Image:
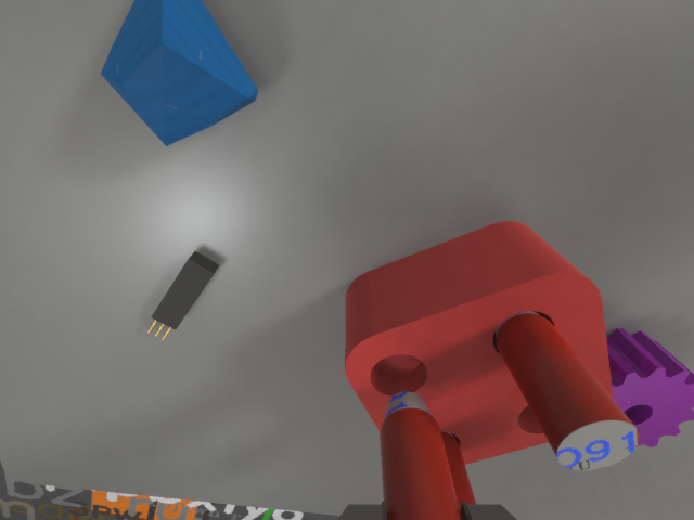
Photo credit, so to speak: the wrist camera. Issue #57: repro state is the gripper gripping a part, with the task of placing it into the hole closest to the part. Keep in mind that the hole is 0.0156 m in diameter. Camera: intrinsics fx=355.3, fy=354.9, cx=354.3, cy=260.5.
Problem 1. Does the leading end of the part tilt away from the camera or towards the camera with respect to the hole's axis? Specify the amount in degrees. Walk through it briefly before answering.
Leading end at (405, 404)
20 mm back along its center line: (417, 483)
If it were straight, that would be at (420, 485)
The difference has a component of 2.0 px towards the camera
At about 2.78 px/mm, that's 2.0 / 2.78 = 0.7 mm
Its tail end leans asin(0.7 / 20) = 2° that way, so its leading end points away from the camera
Answer: 2° away
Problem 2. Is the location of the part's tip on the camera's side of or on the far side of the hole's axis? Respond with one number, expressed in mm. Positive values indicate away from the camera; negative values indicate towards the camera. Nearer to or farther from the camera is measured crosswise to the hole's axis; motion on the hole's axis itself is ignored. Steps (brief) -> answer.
Leading end at (405, 404), hole at (398, 376)
Gap along the axis ≈ 6.8 mm
Pushed straight in, it lands at (401, 384)
Its miss has a component of 8.3 px away from the camera
Scale that way ≈ 2.63 px/mm
Offset = 8.3 / 2.63 = 3.2 mm
Answer: 3.2
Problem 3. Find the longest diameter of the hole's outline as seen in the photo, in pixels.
58
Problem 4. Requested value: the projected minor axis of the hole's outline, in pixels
41
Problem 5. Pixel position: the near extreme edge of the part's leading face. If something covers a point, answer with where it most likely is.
(403, 392)
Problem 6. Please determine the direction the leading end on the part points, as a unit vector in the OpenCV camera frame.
[0.01, -0.45, 0.89]
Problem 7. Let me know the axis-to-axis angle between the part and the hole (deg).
3
